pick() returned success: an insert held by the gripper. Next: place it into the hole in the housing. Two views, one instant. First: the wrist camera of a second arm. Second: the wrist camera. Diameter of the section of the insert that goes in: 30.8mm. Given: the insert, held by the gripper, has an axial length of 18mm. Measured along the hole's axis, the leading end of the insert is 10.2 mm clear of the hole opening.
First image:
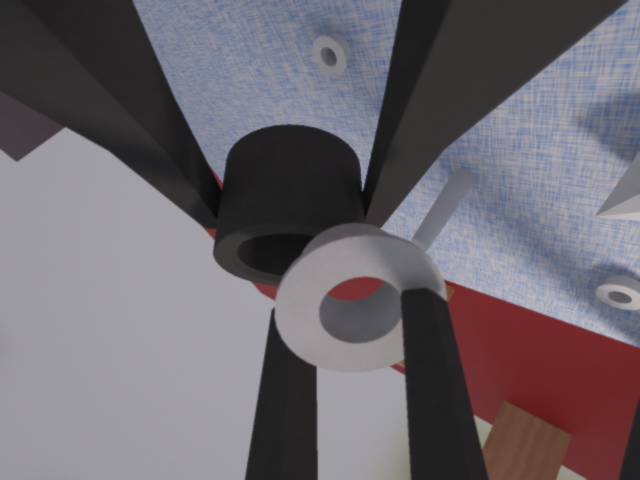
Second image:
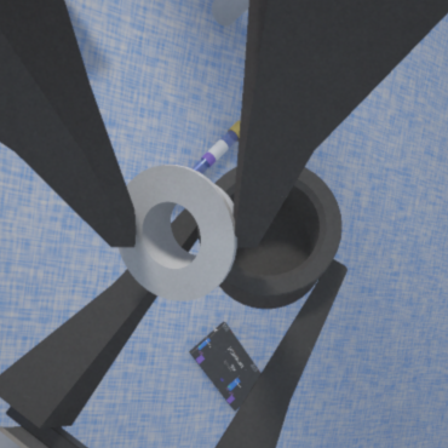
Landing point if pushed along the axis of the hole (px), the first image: (349, 239)
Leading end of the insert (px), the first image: (351, 271)
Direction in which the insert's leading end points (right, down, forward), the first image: [-0.06, -0.47, 0.88]
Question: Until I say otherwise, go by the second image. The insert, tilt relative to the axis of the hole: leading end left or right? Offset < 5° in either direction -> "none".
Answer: Right
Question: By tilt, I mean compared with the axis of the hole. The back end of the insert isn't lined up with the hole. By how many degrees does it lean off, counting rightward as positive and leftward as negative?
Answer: -24°
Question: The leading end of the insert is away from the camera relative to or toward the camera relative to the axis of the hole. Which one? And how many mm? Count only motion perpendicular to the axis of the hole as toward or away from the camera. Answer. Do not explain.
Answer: Toward, 0.2 mm
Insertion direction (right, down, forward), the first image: [-0.01, -0.89, 0.46]
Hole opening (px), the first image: (291, 261)
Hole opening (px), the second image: (268, 224)
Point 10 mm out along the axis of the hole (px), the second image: (269, 214)
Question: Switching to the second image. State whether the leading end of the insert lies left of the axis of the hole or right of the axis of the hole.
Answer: Left
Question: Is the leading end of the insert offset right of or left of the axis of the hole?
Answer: Left
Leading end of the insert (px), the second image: (197, 225)
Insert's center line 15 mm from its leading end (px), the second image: (174, 234)
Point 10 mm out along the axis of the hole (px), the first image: (290, 290)
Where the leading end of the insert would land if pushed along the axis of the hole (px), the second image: (200, 234)
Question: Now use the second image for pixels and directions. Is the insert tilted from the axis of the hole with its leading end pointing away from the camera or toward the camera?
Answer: Away
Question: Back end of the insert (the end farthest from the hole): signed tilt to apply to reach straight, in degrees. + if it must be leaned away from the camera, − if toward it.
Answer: 26°
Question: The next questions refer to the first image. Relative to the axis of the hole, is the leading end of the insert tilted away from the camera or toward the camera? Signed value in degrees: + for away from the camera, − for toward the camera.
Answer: 34
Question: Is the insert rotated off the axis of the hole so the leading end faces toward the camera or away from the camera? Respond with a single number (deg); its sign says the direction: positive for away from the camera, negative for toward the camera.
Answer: 34
